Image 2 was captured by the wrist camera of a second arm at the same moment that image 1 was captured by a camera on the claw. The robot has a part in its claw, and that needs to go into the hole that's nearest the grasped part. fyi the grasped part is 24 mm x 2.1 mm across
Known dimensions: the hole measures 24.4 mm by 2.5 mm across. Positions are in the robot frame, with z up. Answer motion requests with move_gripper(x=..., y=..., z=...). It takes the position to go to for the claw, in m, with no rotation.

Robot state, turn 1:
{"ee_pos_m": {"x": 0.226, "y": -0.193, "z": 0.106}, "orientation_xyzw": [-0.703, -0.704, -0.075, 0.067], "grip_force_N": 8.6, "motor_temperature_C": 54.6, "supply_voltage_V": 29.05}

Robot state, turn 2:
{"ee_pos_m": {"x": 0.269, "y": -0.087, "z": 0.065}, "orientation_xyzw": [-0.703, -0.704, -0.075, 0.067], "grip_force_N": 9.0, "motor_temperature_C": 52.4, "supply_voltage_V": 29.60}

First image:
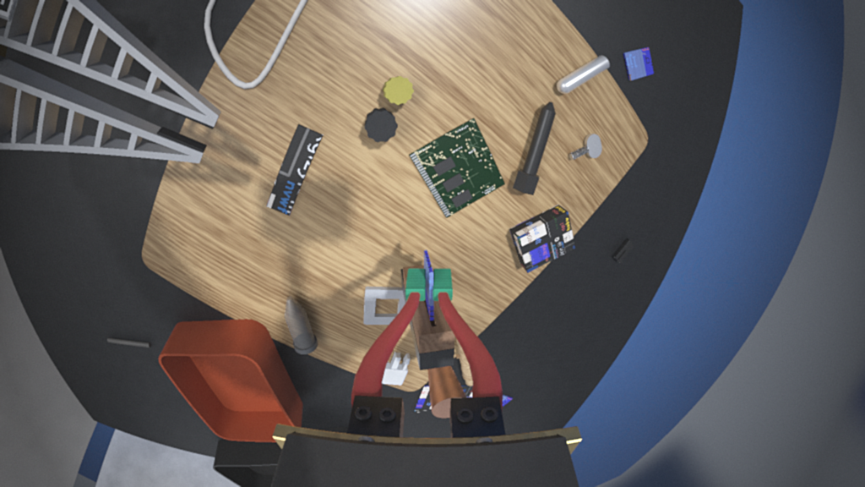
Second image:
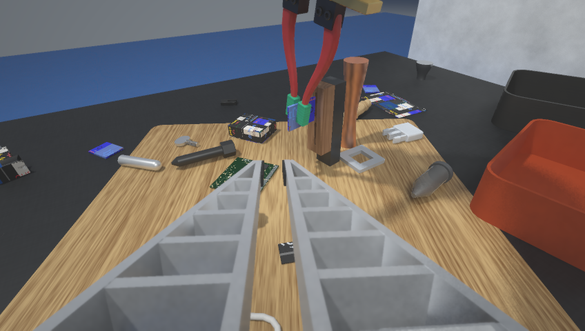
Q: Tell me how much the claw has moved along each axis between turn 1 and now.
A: {"x": 0.043, "y": 0.106, "z": -0.041}
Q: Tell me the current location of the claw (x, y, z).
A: {"x": 0.269, "y": -0.087, "z": 0.065}
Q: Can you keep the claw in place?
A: move_gripper(x=0.269, y=-0.087, z=0.065)
